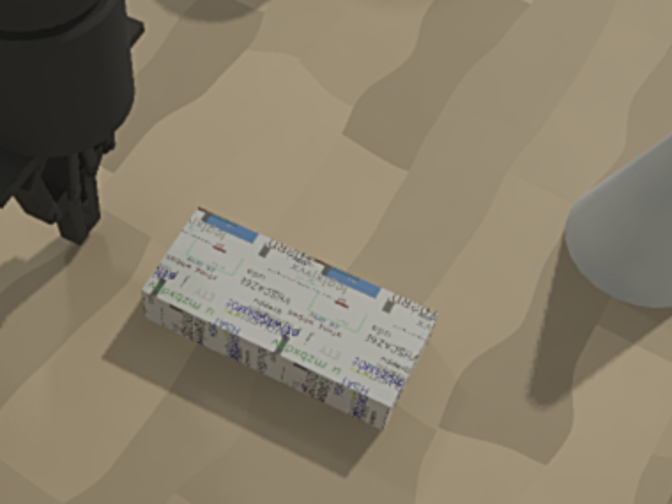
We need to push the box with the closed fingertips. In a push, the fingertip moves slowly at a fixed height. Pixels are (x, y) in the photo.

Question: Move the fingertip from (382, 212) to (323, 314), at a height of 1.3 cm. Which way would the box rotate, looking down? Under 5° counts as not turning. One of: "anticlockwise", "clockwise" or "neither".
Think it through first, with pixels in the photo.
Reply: In the photo, it goes mostly down.
The center of mass is at (288, 315).
The push's line passes right of the center of mass.
Pushing down, right of the center of mass, turns it clockwise.
Answer: clockwise
